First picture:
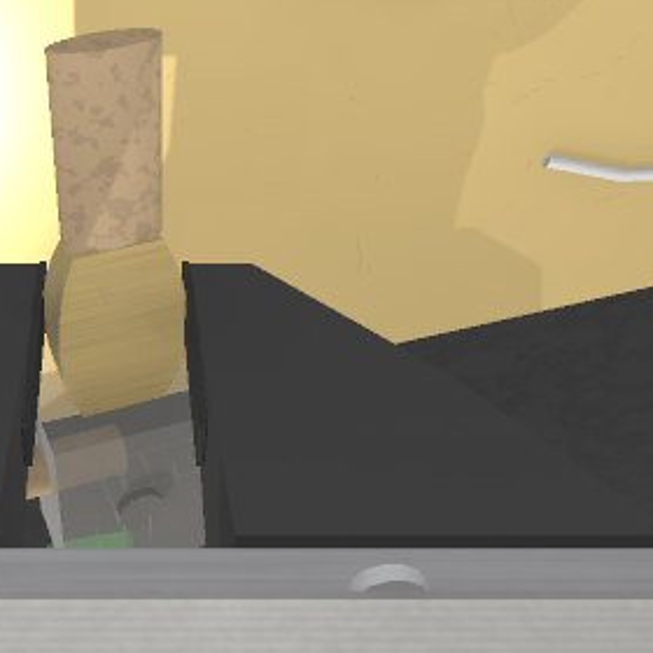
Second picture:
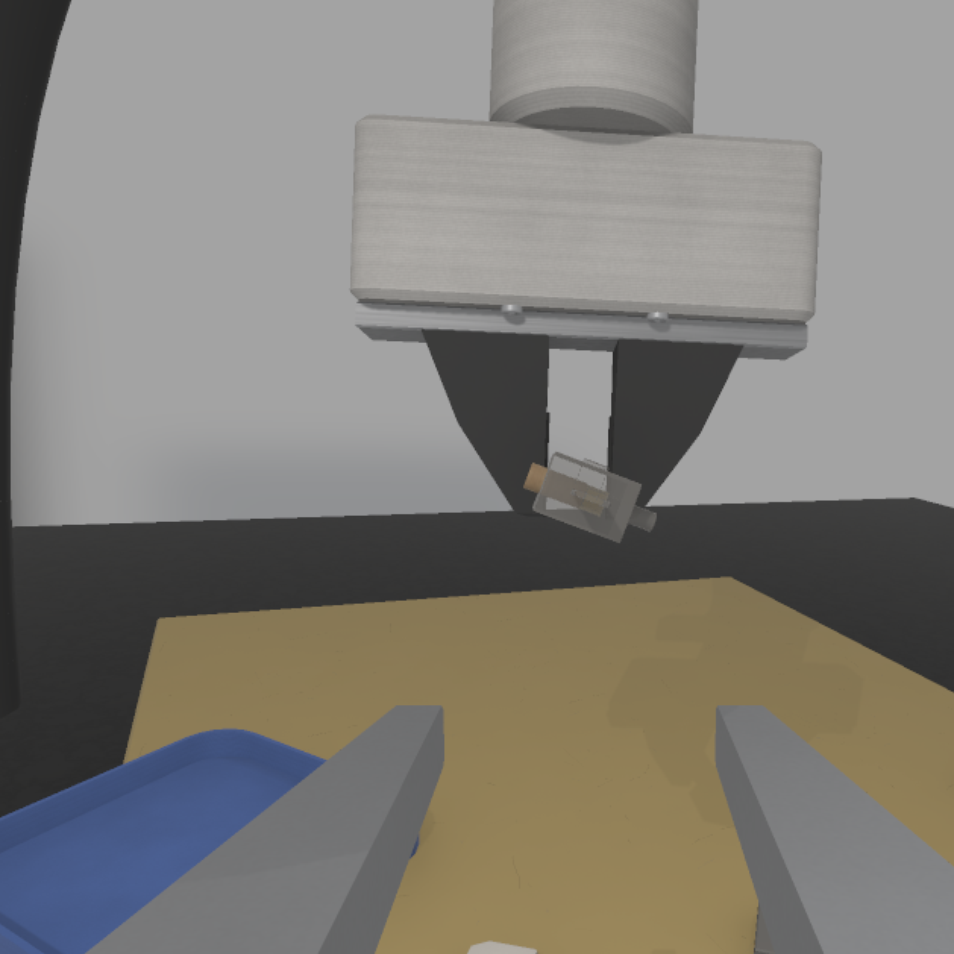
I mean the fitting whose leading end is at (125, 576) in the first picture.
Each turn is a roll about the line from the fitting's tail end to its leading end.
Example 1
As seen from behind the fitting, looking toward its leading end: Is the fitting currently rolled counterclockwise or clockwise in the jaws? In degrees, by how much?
19° counterclockwise
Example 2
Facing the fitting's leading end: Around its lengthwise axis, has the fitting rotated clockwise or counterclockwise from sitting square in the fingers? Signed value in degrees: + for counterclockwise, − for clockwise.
-19
